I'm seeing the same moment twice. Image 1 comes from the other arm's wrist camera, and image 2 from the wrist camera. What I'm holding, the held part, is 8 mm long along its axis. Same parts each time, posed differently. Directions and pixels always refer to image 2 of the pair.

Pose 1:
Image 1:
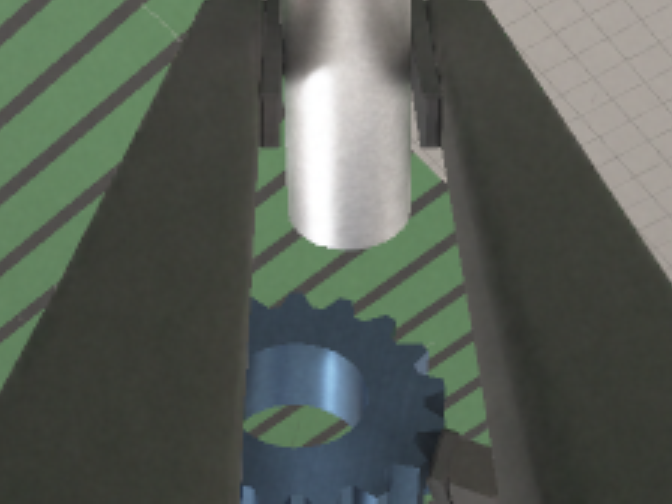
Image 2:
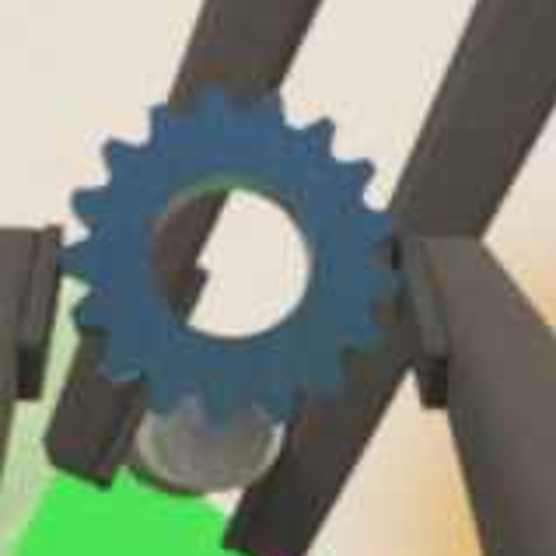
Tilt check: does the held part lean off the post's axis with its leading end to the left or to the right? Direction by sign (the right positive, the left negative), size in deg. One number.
2
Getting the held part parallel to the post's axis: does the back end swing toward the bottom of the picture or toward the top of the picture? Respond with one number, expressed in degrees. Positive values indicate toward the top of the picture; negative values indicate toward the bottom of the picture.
-2
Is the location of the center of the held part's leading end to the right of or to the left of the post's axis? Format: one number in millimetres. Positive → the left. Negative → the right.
-0.1
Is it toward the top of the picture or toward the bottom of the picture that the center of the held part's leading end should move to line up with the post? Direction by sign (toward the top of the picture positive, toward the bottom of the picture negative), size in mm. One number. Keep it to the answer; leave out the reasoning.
-14.1
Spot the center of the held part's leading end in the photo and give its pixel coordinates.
(228, 266)
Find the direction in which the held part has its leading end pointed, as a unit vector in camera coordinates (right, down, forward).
[-0.06, 0.25, 0.97]

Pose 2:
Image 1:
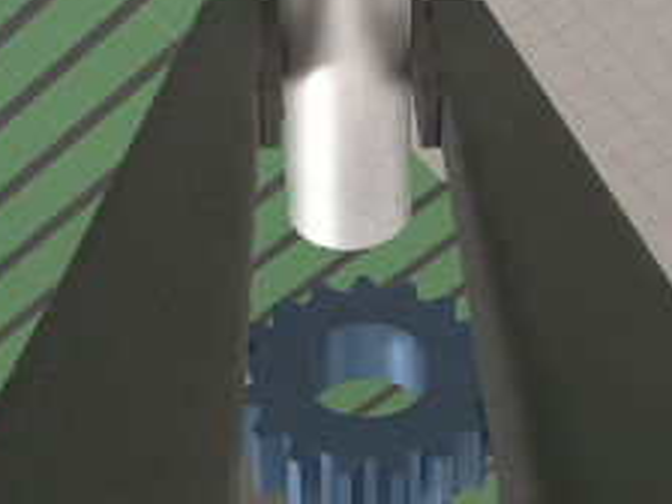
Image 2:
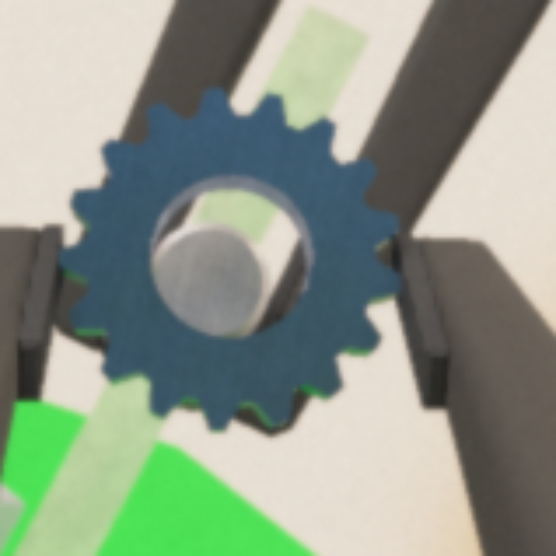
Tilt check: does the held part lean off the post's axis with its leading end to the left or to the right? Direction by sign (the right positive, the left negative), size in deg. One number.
0
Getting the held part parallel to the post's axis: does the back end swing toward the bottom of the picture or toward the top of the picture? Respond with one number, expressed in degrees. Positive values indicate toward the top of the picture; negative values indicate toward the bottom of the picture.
0
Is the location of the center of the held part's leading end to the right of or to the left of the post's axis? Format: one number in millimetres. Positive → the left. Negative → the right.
-1.4
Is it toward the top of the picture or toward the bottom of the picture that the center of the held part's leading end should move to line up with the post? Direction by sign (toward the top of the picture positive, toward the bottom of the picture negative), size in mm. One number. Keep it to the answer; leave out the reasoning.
0.8
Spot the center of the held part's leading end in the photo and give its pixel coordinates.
(228, 266)
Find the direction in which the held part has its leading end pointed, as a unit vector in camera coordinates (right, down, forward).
[-0.06, 0.23, 0.97]

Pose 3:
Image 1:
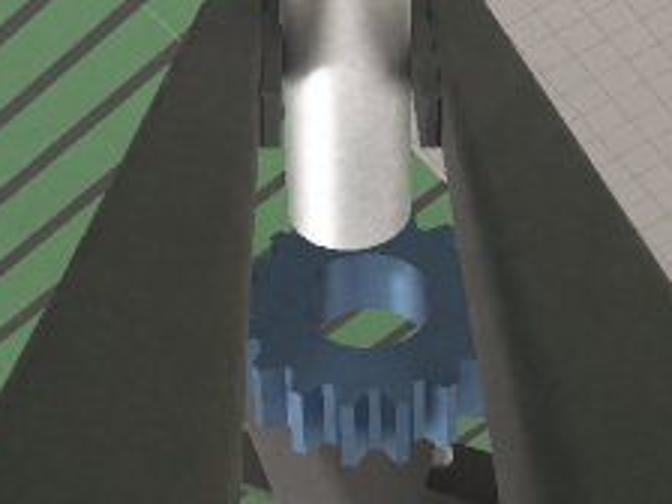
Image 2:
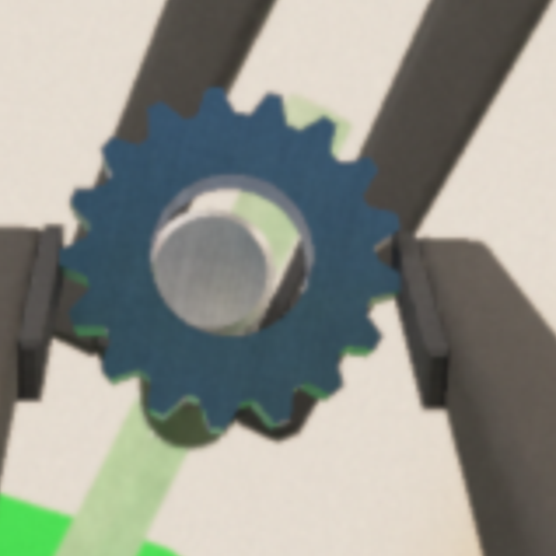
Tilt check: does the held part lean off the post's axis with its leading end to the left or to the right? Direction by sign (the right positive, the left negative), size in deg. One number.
0
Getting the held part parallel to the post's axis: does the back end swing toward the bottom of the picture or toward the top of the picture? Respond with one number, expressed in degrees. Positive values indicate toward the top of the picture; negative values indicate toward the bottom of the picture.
2
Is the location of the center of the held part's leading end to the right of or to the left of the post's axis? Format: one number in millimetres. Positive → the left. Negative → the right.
-1.3
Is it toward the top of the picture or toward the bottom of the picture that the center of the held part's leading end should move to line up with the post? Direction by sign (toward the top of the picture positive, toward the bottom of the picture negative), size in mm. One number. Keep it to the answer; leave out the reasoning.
1.5
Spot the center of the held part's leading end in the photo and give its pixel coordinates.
(228, 266)
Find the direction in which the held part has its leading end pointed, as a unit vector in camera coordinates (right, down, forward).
[-0.06, 0.25, 0.97]
